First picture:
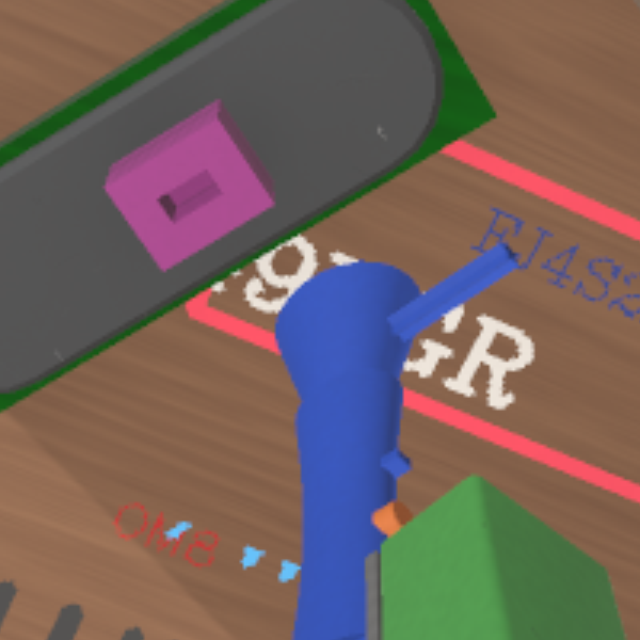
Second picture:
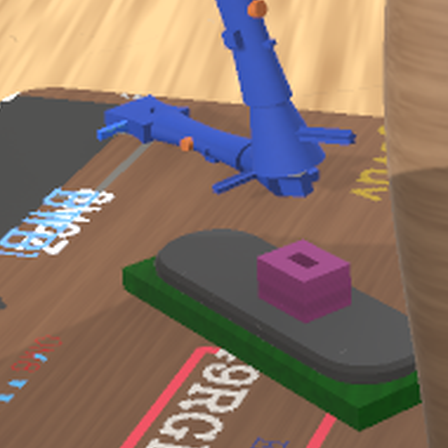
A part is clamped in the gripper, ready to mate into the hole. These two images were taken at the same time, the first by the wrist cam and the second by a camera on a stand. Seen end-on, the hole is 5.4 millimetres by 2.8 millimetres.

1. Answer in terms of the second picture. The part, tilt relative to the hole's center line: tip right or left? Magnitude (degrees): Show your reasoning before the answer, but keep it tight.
Tip at (298, 193)
30 mm back along its center line: (240, 13)
If it were straight, that would be at (291, 6)
The difference has a component of 50.8 px left
At about 6.83 px/mm, that's 50.8 / 6.83 = 7.4 mm
Its tail end leans asin(7.4 / 30) = 14° that way, so its tip points right
So: 14 degrees right

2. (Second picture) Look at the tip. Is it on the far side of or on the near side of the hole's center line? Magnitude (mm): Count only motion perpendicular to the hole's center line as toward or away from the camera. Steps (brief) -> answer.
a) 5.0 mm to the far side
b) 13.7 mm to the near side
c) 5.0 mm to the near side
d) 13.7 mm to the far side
The second picture: tip at (298, 193), hole at (303, 260)
The first picture: tip at (348, 281), hole at (189, 196)
Let g be the gap along the axis, d the offset away from the second picture's camera, and s the offset to the right in the second picture
s ≈ -0.3 mm
In the second picture it looks 10.2 mm out along the axis: 0.9 g + 0.44 d = 10.2
In the first picture it looks 13.7 mm across the axis (right is positive): -1.0 d - 0.06 s = 13.7
Solving: g = 18.0 mm, d = -13.7 mm
So: b

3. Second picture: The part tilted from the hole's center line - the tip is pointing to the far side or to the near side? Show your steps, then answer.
If it were straight, the part would be seen about 66° from end-on
It's seen about 68° from end-on
Its tail end leans 68 - 66 = 2° to the far side, so its tip points to the near side
So: Near side
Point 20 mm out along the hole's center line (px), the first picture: (179, 272)
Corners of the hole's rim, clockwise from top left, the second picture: (286, 257), (299, 252), (320, 263), (306, 268)
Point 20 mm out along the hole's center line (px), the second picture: (298, 147)
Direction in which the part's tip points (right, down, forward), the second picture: [0.26, 0.90, 0.35]
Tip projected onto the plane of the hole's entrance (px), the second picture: (302, 299)
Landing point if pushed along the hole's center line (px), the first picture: (337, 212)
